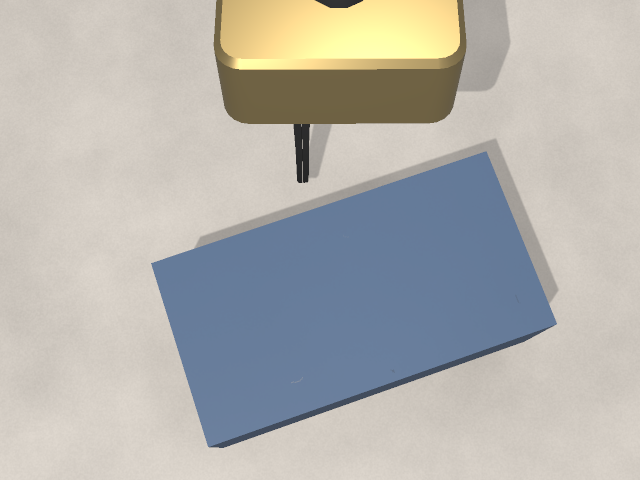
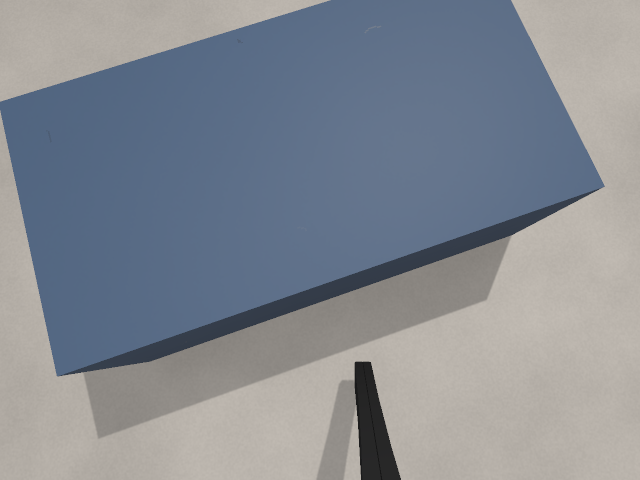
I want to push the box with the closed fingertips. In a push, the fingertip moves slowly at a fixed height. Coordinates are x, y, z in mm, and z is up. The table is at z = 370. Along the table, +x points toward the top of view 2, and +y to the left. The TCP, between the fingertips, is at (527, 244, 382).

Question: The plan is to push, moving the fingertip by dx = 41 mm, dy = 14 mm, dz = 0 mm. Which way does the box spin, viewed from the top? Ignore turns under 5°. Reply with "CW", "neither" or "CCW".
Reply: neither

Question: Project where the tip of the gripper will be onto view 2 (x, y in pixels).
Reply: (310, 220)

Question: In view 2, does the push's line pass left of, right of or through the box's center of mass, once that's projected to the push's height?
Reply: Through it

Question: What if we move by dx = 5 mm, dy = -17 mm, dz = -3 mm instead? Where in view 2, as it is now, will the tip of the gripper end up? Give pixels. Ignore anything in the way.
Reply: (423, 351)

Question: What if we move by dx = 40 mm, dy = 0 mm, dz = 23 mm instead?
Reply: (367, 200)

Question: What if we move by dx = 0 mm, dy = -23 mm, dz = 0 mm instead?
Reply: (450, 370)

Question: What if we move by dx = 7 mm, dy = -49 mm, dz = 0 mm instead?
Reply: (544, 341)
